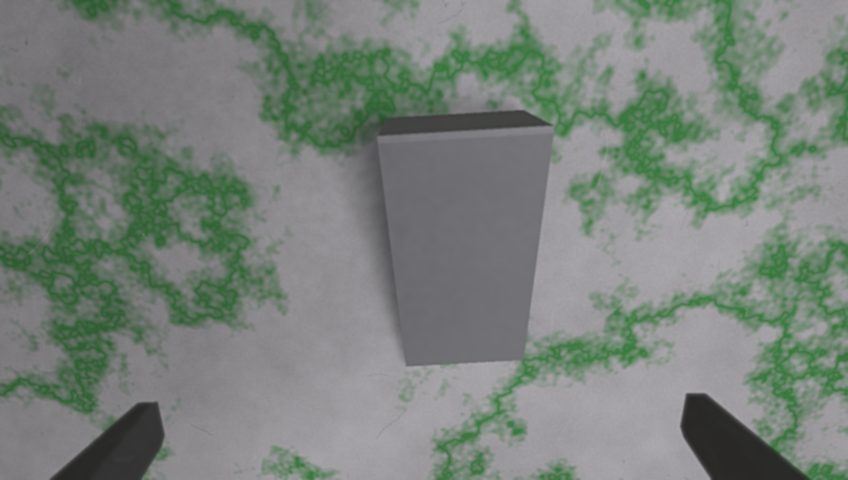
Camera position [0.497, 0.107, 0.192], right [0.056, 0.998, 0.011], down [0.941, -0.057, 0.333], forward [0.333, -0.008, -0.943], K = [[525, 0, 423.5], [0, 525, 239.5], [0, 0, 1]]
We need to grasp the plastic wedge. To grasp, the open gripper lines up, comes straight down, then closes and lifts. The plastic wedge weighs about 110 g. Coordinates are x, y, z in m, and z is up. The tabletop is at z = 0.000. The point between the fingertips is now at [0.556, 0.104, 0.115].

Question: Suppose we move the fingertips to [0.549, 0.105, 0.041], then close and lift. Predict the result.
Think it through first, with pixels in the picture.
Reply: Open fingertips: [271, 239] and [573, 234]
Their height above the table: 0.041 m
Way in: clear.
Between the pads: nothing. They close 0.007 m short of it.
Answer: The fingers miss it, and close on air.
